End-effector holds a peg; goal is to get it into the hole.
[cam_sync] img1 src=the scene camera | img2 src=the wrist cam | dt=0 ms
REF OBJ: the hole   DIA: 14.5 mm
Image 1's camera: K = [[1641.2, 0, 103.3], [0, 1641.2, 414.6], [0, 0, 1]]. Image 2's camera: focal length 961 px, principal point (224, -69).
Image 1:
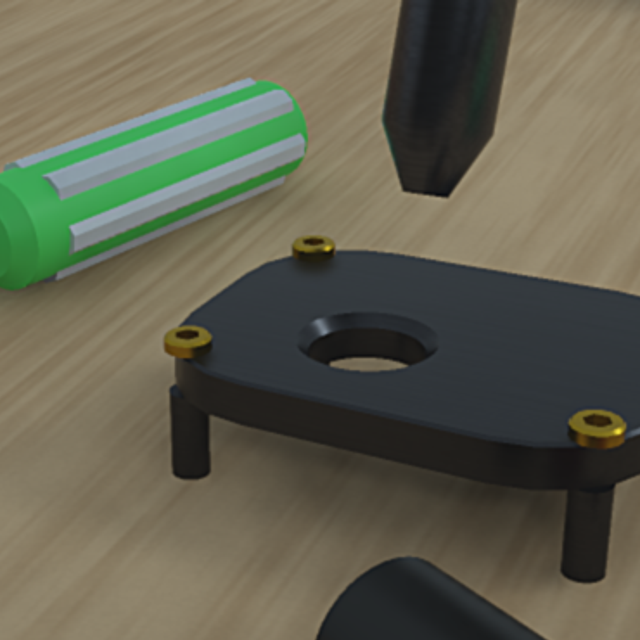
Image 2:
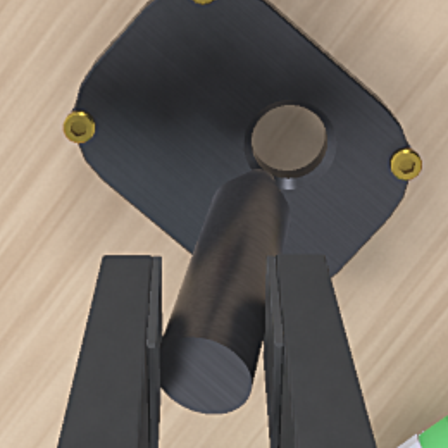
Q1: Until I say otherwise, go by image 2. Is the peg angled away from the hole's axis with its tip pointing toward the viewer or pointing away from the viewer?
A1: toward
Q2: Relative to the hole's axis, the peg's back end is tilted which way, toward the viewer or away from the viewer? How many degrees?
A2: away, 13°
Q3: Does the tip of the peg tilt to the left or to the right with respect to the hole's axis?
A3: right
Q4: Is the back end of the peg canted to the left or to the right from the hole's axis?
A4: left
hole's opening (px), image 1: (367, 340)
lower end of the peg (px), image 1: (425, 195)
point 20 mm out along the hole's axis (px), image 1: (371, 184)
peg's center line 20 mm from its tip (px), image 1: (455, 23)
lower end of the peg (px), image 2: (259, 182)
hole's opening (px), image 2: (290, 144)
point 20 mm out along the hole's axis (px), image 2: (300, 186)
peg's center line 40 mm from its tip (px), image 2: (204, 368)
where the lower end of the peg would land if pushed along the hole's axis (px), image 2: (254, 145)
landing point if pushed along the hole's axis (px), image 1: (419, 334)
